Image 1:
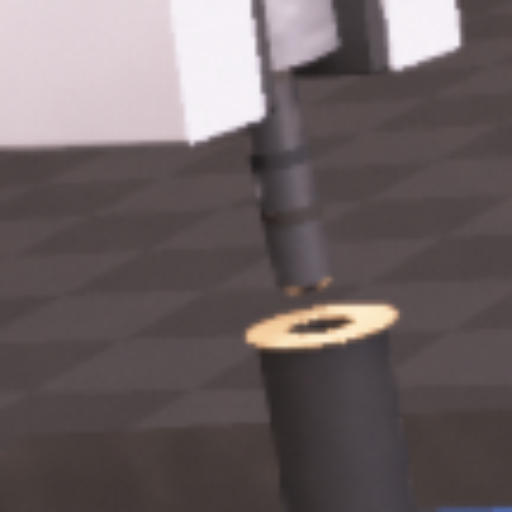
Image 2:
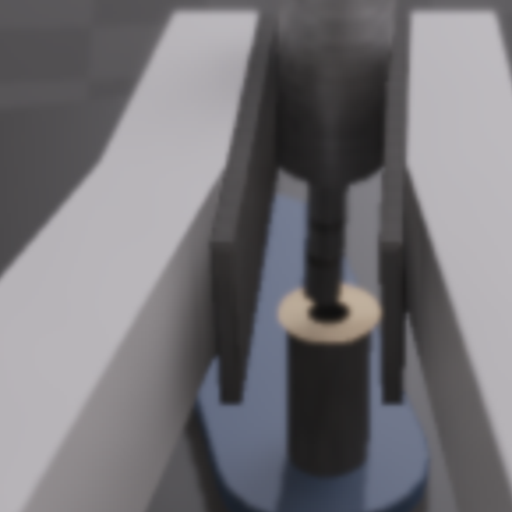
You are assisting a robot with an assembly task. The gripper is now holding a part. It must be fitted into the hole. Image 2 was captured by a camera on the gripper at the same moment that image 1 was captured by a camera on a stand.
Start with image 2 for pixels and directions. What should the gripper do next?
Swing the part's top 2 degrees left, pivoting on its bottom. Shift the part 0.6 mm right and 1.0 mm away from the camera. Then slide it straight in.
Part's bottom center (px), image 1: (306, 287)
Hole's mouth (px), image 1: (320, 325)
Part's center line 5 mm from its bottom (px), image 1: (290, 206)
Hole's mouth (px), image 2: (329, 312)
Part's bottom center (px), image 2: (322, 297)
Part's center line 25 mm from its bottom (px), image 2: (335, 38)
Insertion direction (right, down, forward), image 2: [-0.03, 0.89, 0.45]
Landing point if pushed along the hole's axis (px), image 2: (322, 319)
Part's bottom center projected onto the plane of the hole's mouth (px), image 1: (312, 323)
